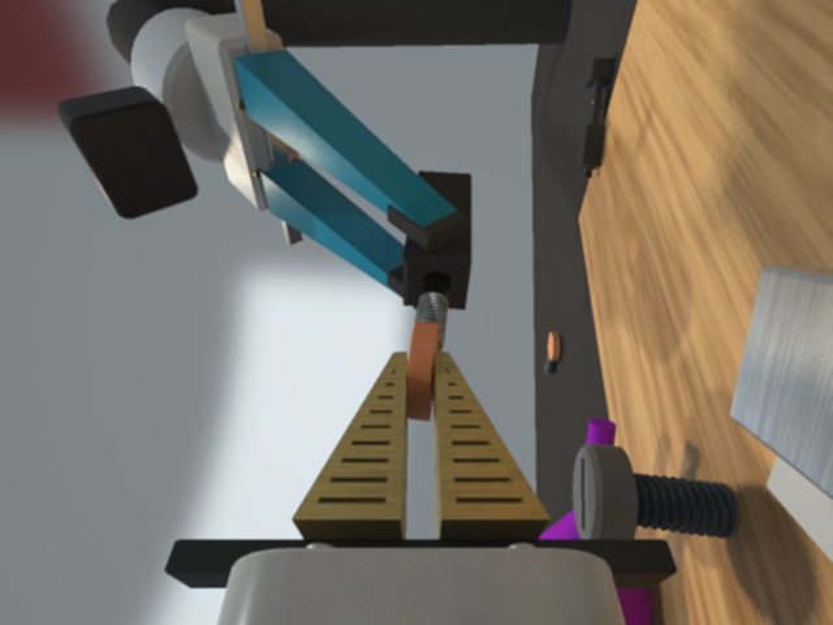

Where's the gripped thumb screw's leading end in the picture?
(433, 302)
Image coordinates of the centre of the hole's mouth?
(436, 284)
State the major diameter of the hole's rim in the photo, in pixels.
32 px
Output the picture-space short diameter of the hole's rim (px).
25 px
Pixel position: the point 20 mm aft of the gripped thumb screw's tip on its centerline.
(426, 348)
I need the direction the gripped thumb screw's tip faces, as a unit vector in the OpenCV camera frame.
[0.12, -0.70, 0.70]
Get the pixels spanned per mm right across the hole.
3.0
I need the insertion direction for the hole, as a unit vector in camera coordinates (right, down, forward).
[0.08, -0.70, 0.71]
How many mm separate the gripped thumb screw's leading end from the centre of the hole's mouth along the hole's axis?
7 mm
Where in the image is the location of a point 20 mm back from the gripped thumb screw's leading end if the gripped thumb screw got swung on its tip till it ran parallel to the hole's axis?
(429, 348)
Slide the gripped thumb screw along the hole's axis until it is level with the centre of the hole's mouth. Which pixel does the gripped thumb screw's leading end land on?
(434, 288)
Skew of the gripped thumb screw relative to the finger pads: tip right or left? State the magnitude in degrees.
right, 7.0 degrees
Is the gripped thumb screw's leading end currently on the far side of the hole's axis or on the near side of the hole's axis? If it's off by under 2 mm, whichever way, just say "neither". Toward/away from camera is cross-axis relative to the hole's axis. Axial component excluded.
neither
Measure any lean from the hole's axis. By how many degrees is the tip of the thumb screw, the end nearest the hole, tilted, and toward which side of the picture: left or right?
2.4° to the right
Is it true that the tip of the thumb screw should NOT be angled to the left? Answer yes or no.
no
